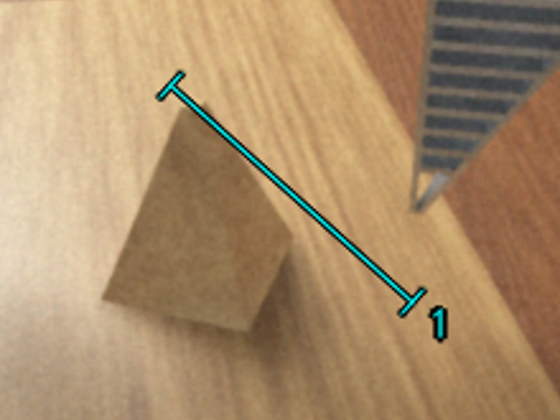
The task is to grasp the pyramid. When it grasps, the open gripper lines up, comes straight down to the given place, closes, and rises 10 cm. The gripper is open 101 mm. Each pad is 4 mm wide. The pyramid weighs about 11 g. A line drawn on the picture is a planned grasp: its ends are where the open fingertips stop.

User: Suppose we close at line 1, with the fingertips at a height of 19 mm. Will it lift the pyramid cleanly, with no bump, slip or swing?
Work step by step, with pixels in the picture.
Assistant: Open fingertips: [170, 85] and [412, 302]
Way in: clear.
Between the pads: nothing. They close 2 mm to the side of it.
Answer: No.
